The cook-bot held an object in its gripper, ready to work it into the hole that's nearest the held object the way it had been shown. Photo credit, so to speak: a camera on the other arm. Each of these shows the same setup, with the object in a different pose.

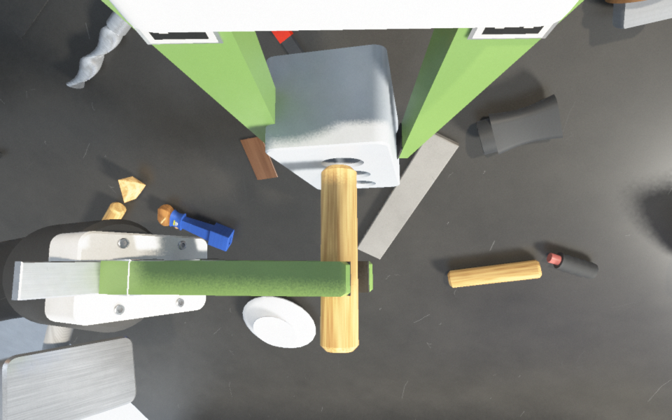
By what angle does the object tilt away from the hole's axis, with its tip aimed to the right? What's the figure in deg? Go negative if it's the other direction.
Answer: 0
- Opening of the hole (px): [342, 163]
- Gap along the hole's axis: 1.7 mm

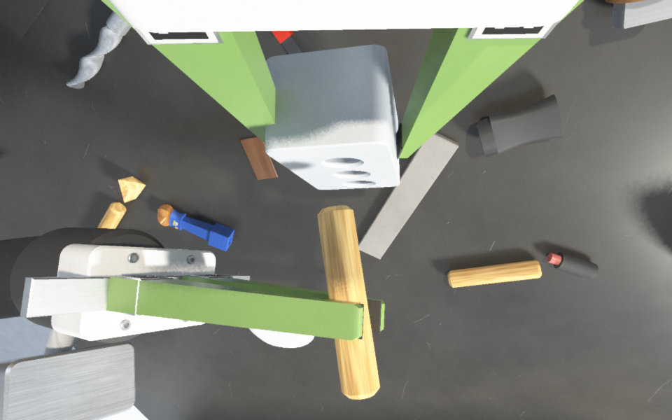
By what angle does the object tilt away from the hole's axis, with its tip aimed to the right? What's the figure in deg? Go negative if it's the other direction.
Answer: -8
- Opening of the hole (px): [342, 163]
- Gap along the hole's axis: 17.8 mm

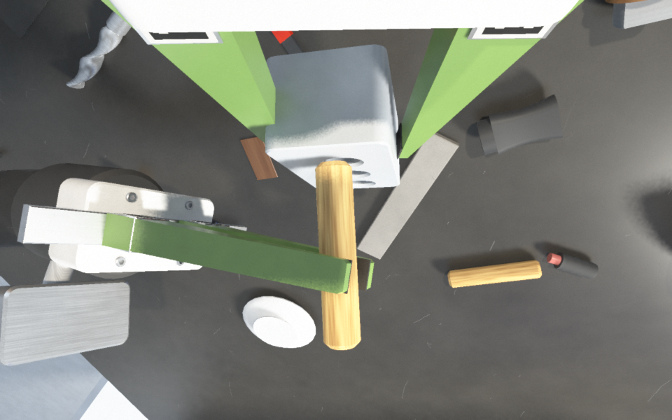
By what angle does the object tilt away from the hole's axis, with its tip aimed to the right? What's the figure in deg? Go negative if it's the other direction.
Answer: -2
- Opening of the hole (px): [342, 163]
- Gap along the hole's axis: 1.1 mm

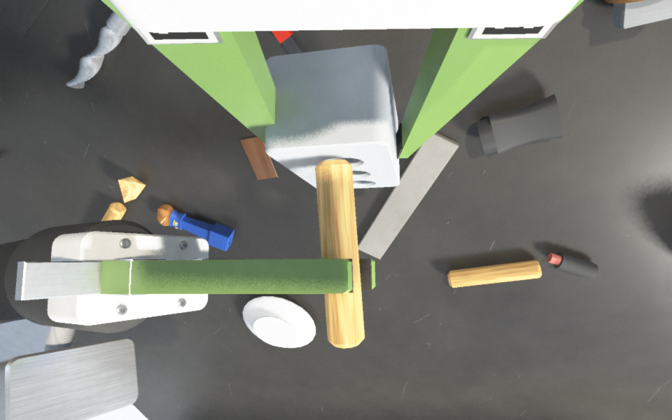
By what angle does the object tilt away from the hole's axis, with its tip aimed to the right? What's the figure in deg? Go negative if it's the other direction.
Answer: -4
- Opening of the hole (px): [342, 163]
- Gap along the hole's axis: 0.8 mm
